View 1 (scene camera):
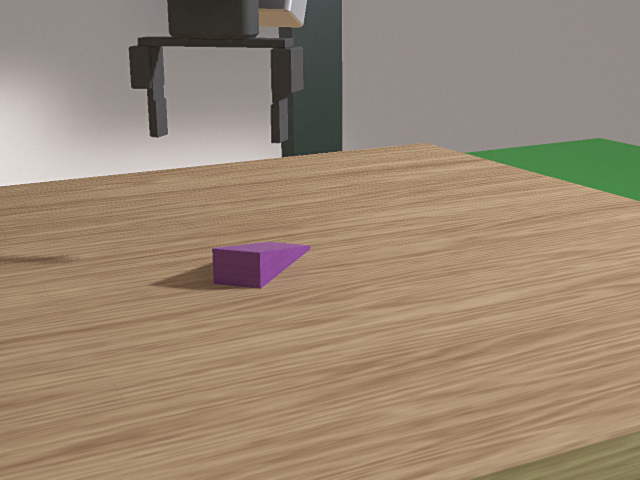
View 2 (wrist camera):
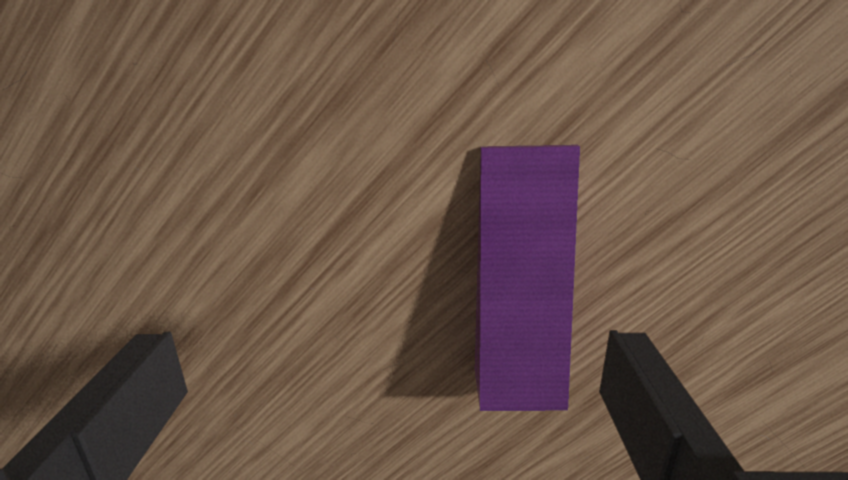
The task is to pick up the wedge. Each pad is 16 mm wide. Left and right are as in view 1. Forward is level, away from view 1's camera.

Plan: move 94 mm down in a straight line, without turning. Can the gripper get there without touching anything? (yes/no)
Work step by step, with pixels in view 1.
Path of the gripper's tip: (218, 138) to (222, 261)
Height above the table: 87 mm to -7 mm
After 76 mm, a finger hits the wedge at (275, 246).
Answer: no
